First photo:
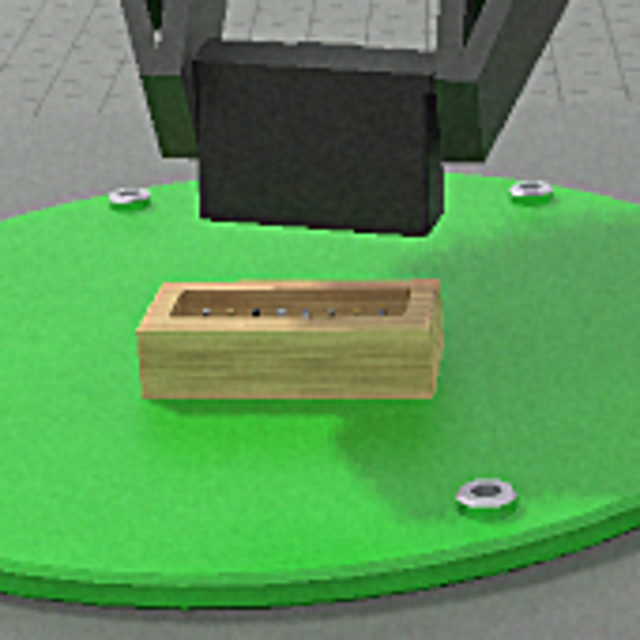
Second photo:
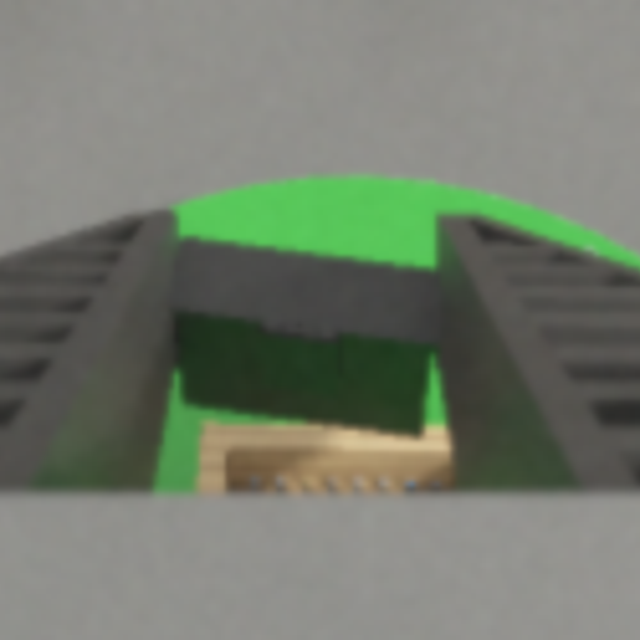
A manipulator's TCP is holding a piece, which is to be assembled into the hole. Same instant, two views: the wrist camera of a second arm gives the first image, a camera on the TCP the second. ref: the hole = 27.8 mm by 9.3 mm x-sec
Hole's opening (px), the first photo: (290, 302)
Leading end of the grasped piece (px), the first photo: (321, 217)
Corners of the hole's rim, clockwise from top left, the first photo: (181, 289), (412, 287), (404, 316), (167, 318)
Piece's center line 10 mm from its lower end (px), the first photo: (319, 133)
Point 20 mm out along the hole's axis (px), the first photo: (279, 138)
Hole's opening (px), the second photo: (346, 488)
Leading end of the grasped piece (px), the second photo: (306, 389)
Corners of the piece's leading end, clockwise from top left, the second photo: (195, 339), (431, 371), (424, 442), (179, 407)
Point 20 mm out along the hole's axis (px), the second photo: (357, 396)
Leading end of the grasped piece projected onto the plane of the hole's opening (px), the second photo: (302, 444)
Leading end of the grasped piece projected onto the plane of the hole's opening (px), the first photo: (328, 318)

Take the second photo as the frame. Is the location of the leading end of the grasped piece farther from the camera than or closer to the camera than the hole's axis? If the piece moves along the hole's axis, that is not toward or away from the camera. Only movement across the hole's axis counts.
Farther

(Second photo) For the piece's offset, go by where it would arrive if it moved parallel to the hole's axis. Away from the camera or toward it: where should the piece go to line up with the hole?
Toward it

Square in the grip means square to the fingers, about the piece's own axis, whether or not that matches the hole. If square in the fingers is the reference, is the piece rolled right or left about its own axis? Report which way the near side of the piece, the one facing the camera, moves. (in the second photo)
Left

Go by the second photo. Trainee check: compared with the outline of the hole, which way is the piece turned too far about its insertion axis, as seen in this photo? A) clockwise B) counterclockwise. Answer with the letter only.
A

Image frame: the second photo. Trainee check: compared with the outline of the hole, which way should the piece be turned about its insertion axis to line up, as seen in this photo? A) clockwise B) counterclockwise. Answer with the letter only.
B

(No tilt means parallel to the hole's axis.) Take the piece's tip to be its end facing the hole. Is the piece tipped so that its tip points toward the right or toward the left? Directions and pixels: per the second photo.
Its tip points toward the right.

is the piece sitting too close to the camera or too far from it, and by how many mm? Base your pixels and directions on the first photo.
too close to the camera, 5.9 mm

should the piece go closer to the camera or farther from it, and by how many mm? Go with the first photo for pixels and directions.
farther from the camera, 5.9 mm
